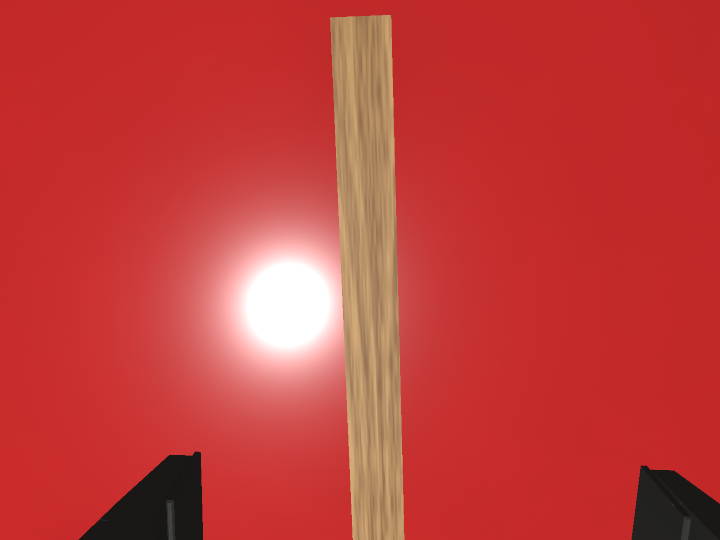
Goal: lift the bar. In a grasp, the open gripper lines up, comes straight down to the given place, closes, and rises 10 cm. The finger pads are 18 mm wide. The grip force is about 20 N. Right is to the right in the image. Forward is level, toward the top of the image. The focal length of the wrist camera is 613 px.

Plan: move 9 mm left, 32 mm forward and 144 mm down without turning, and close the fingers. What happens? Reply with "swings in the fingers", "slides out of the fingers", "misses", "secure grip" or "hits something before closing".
secure grip
